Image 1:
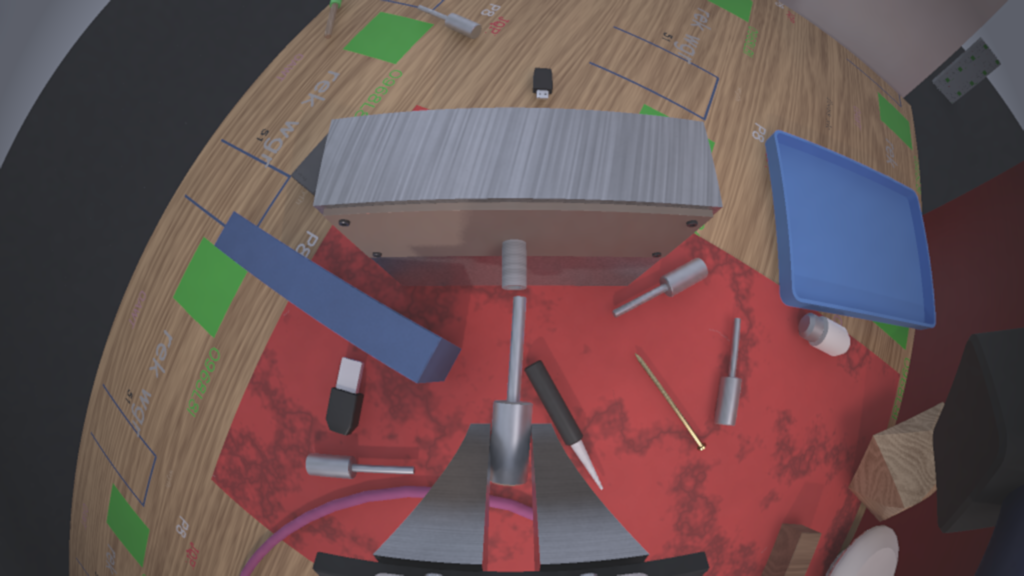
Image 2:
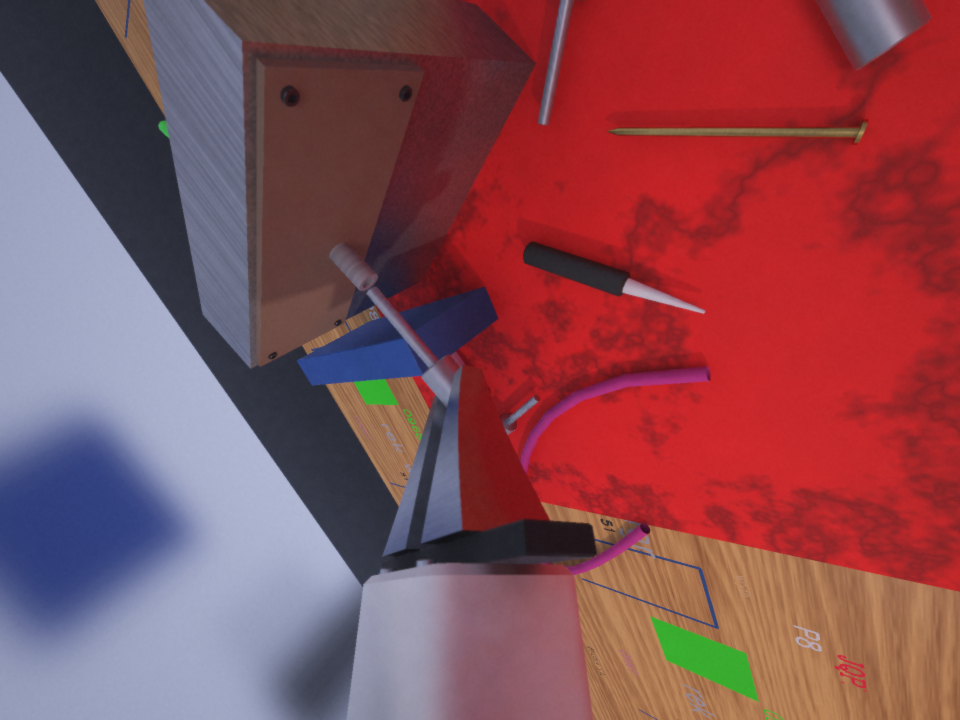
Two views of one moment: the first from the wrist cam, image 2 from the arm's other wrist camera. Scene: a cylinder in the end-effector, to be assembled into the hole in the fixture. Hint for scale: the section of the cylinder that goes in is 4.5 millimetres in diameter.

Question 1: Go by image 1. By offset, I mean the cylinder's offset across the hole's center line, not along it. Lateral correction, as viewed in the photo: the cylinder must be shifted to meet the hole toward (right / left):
Left
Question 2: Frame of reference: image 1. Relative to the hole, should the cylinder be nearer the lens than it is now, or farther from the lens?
Farther
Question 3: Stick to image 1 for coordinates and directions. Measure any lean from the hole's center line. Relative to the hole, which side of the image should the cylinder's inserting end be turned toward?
Left
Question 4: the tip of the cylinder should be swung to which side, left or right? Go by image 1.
left
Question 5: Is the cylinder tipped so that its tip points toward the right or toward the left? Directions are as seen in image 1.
Its tip points toward the right.
